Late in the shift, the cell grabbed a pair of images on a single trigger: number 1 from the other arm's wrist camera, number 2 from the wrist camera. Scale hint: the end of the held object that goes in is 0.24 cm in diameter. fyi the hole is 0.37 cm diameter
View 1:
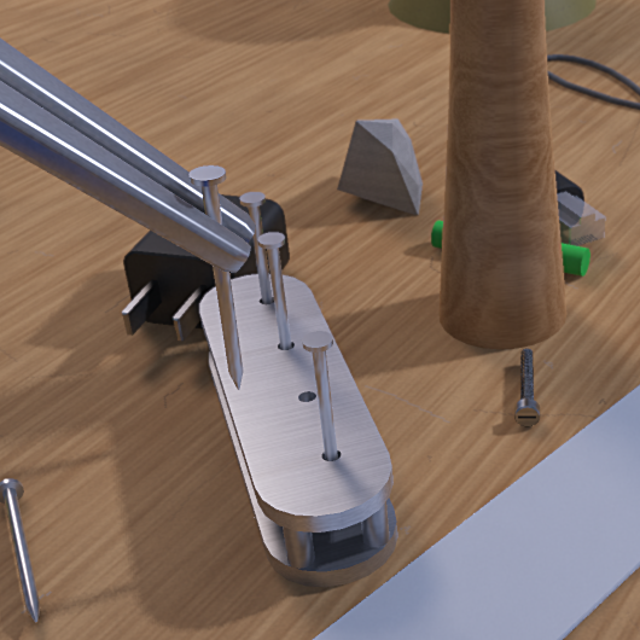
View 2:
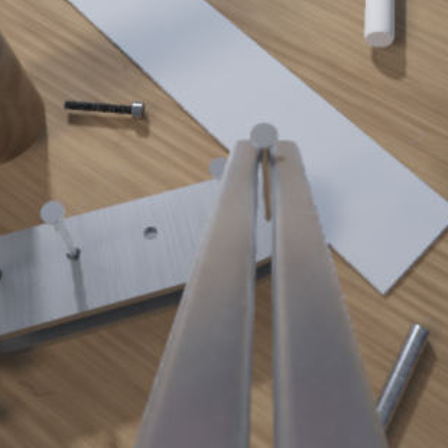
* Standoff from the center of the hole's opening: 2.4 cm
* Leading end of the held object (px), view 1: [238, 389]
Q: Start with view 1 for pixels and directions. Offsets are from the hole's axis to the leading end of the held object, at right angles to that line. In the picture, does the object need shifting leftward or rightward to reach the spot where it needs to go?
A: It needs shifting rightward.
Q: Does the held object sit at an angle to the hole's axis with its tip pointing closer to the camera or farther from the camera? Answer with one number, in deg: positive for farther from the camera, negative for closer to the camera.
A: -1
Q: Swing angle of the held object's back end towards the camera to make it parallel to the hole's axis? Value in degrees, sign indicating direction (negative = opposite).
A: +1
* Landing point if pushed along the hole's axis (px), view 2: [268, 260]
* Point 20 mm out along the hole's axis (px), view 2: [140, 200]
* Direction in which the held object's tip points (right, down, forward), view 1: [-0.01, 0.85, 0.52]
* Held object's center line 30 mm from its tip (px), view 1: [215, 230]
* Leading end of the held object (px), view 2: [268, 221]
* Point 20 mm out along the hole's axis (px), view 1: [296, 312]
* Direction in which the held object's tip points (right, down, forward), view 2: [0.04, 0.62, 0.78]
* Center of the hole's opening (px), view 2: [150, 233]
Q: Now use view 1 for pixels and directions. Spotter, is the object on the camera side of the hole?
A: Yes
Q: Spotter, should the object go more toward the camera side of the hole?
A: No
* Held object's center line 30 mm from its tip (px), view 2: [265, 158]
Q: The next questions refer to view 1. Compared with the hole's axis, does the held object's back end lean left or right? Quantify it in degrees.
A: Right, 1 deg
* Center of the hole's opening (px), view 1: [307, 396]
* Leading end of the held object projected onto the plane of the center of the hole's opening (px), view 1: [257, 499]
